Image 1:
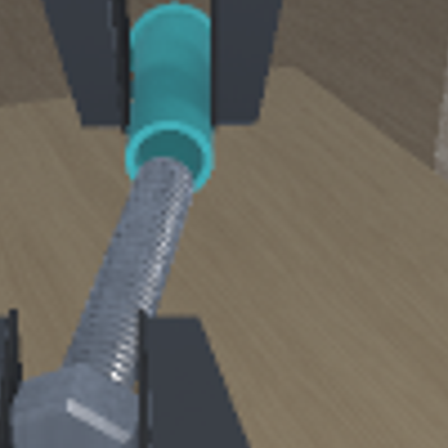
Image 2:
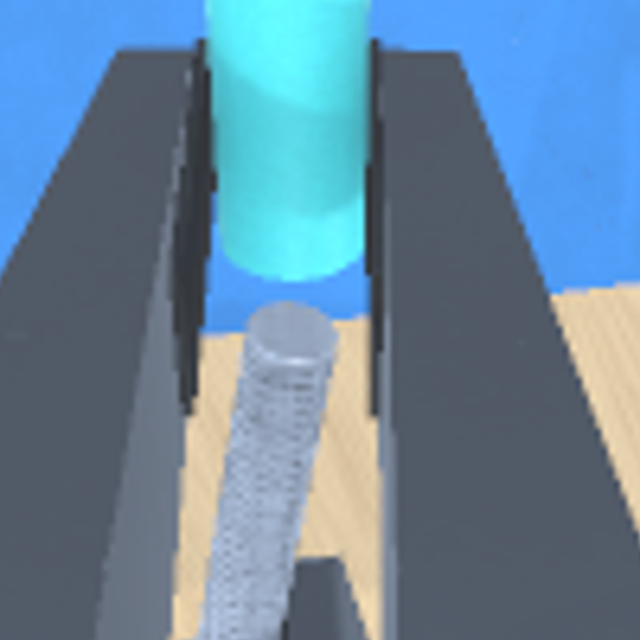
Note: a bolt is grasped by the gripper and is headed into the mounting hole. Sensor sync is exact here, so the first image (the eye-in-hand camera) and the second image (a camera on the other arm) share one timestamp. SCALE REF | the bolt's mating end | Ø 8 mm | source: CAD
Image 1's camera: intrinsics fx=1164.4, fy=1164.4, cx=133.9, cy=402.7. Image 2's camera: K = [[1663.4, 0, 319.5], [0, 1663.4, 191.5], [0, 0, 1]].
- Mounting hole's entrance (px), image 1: (169, 160)
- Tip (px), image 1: (165, 182)
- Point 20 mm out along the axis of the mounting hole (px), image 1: (165, 243)
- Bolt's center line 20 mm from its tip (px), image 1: (134, 270)
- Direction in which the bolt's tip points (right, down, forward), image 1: [0.20, -0.66, 0.73]
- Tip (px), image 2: (292, 329)
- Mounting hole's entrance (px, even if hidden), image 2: (293, 233)
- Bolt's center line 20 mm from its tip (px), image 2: (263, 497)
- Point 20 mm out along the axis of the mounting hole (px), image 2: (298, 414)
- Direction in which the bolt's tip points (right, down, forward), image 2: [0.14, -0.80, -0.58]
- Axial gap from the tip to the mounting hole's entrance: 8.6 mm
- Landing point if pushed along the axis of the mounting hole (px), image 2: (290, 247)
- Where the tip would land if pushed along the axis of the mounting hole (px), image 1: (167, 149)

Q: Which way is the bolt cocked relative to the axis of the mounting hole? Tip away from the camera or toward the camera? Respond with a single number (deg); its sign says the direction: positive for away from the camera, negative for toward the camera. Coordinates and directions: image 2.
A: 0

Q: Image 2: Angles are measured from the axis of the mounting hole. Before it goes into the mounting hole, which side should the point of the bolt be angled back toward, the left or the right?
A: It should be angled back toward the left.

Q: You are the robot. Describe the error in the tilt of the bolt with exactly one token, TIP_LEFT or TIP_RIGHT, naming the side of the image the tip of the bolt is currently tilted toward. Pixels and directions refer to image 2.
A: TIP_RIGHT

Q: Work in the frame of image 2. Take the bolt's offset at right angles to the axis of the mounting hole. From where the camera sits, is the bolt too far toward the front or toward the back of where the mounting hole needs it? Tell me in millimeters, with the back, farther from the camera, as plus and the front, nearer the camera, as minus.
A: -1.8 mm

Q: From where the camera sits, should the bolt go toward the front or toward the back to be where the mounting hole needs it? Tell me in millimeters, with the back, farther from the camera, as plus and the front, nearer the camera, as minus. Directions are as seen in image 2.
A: +1.8 mm

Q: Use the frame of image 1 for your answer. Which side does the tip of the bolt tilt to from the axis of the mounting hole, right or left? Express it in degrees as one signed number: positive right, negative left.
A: 9
